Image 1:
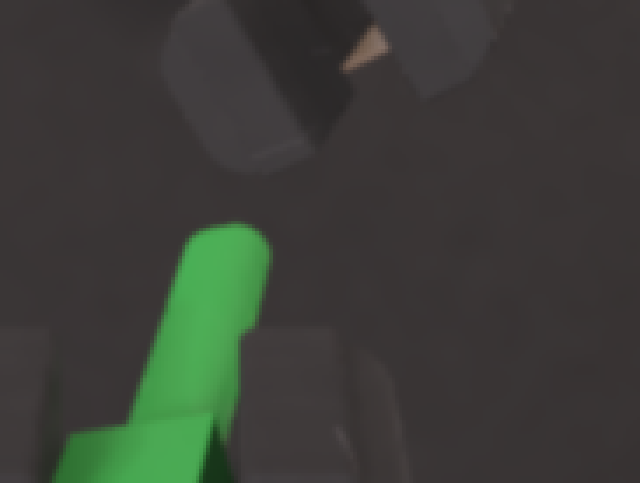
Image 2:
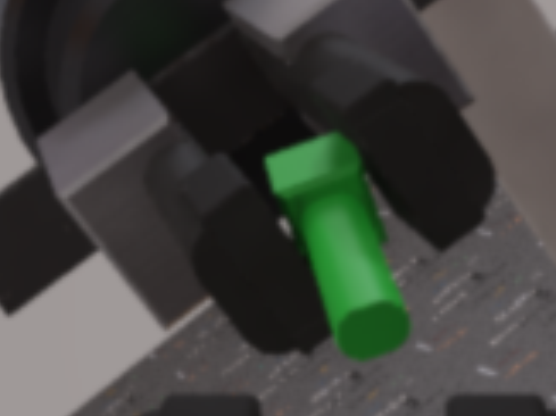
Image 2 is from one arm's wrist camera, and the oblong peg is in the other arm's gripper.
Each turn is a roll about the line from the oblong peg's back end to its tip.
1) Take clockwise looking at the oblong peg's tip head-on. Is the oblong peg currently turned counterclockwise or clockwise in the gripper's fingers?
Clockwise
